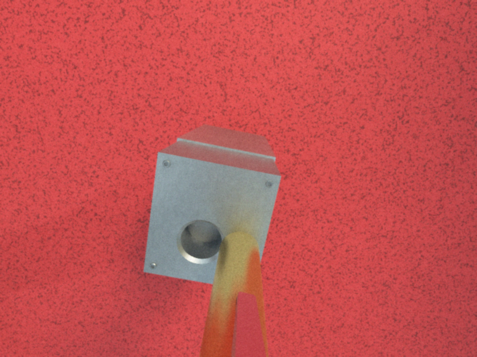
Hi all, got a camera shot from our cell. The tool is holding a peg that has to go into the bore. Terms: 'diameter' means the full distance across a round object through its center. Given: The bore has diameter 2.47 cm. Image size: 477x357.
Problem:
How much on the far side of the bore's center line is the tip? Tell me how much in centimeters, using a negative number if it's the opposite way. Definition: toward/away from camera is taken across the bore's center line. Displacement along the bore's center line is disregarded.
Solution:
0.0
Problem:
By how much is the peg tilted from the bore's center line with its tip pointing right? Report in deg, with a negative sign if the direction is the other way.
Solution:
0
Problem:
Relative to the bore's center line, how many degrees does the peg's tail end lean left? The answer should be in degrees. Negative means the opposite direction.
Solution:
0
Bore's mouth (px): (200, 242)
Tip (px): (239, 249)
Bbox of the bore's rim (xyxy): [179, 223, 221, 260]
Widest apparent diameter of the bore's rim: 42 px
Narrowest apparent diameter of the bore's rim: 37 px
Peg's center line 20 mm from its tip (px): (238, 269)
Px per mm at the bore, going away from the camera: 1.5
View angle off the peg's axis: 29 deg
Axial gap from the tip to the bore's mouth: 0.0 cm
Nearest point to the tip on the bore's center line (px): (200, 242)
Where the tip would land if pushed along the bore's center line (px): (239, 249)
